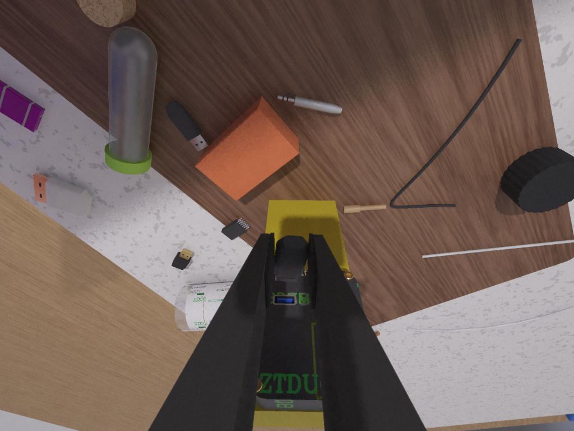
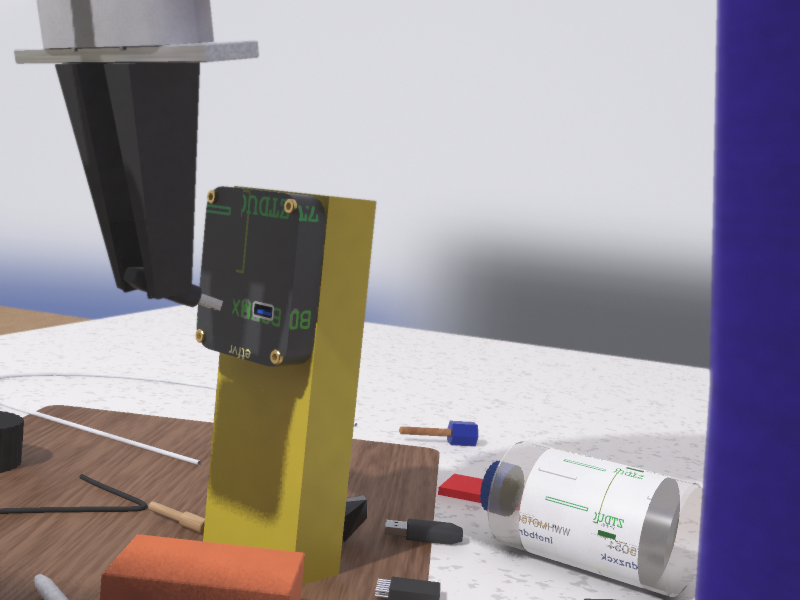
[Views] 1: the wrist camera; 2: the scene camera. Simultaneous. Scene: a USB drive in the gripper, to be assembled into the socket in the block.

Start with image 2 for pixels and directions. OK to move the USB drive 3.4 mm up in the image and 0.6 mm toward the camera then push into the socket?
No. That move goes the wrong way. Tilt the USB drive's back end 17° down in the image and 2° toward the camera, pivoting on its tip. Move the USB drive 3.4 mm down in the image and 0.6 mm toward the camera. Then slide it straight in.
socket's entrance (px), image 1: (284, 299)
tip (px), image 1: (286, 277)
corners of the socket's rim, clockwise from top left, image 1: (274, 296), (294, 296), (294, 303), (274, 303)
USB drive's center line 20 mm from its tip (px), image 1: (289, 263)
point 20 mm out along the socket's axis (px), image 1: (284, 280)
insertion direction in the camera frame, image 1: [0.00, 0.77, 0.64]
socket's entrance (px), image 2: (263, 310)
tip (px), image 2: (214, 303)
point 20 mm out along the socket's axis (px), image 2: (227, 311)
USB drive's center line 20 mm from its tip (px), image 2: (176, 290)
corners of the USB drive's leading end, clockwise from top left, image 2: (208, 297), (223, 300), (220, 310), (205, 306)
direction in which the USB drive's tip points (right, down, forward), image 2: [0.67, 0.29, 0.68]
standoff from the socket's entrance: 26.7 mm
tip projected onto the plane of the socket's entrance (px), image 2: (262, 303)
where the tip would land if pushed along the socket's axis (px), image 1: (286, 304)

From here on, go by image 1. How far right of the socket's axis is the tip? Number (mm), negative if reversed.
1.0
